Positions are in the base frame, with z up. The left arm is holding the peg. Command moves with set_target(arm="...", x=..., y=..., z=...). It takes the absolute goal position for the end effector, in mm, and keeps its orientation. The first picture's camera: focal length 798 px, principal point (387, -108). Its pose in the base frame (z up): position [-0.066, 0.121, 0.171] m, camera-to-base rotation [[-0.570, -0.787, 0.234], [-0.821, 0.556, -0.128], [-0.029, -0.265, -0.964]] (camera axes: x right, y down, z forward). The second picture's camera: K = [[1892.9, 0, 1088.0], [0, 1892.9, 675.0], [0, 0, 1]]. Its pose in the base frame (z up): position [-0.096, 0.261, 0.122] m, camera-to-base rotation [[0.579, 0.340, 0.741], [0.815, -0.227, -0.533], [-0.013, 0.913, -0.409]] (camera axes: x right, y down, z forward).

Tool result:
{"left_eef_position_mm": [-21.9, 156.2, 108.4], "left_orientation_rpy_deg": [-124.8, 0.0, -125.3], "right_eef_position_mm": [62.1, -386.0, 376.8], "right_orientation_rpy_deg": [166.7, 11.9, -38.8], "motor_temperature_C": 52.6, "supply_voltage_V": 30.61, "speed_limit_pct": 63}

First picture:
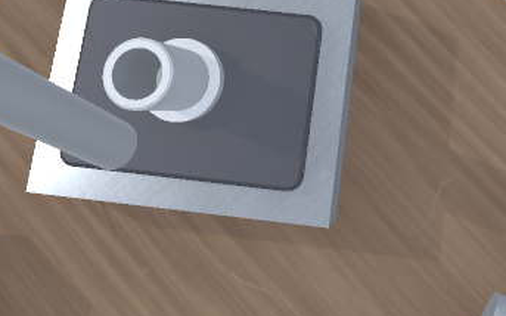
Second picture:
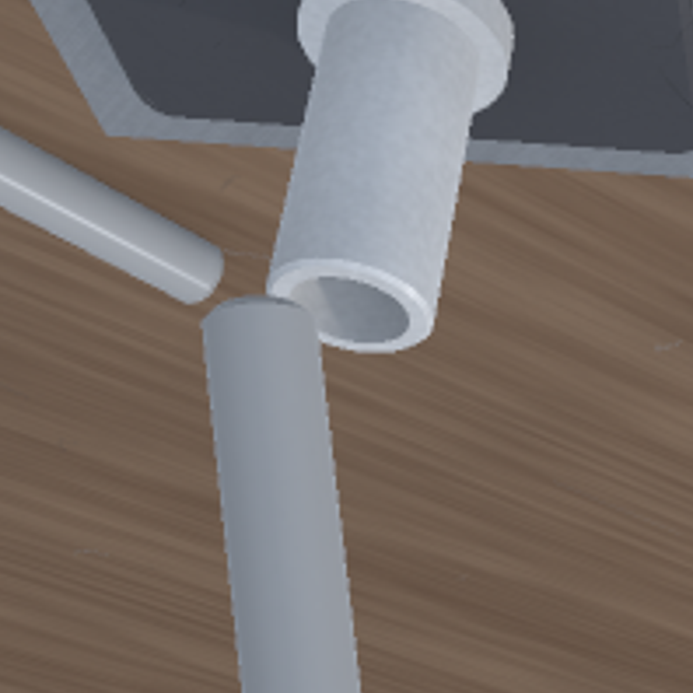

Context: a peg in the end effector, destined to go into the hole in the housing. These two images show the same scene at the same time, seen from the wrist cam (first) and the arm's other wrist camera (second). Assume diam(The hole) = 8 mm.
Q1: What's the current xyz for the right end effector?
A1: [62.1, -386.0, 376.8]
